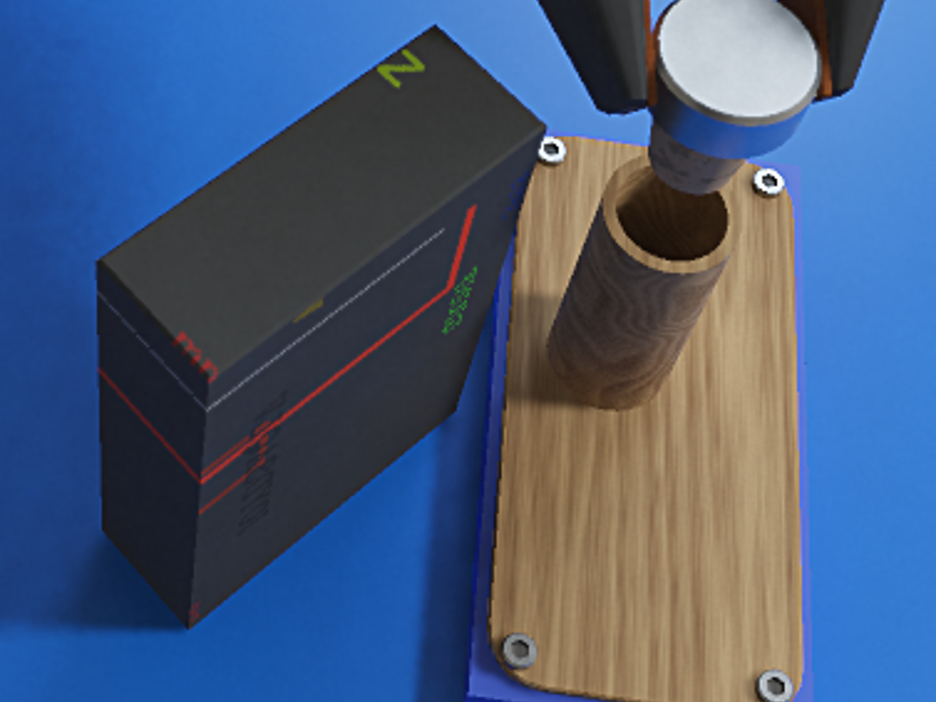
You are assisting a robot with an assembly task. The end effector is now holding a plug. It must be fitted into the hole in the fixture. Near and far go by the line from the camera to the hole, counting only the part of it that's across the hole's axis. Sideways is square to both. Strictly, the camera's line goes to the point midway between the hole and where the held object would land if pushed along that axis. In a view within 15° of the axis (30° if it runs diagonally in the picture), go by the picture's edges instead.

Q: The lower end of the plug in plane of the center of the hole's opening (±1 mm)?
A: No

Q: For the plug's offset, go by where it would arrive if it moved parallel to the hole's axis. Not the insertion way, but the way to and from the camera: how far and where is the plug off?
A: 1.2 mm too far from the camera

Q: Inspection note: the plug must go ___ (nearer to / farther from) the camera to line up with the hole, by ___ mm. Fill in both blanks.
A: Nearer to, 1.2 mm

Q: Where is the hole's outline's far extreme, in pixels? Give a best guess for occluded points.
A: (690, 169)

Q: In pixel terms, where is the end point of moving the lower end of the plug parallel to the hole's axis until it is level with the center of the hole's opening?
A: (670, 204)

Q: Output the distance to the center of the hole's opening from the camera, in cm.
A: 33.1 cm

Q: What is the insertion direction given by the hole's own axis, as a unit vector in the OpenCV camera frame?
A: [-0.08, 0.56, 0.83]

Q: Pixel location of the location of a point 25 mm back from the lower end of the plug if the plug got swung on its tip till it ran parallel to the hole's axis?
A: (731, 66)

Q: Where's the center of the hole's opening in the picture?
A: (672, 212)

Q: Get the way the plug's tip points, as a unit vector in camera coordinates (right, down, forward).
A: [-0.08, 0.56, 0.83]

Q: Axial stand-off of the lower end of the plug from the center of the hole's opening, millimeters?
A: 14.7 mm

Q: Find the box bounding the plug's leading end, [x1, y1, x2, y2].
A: [648, 120, 734, 194]

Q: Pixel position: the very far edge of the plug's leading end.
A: (705, 125)

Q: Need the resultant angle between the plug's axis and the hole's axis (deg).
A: 0°
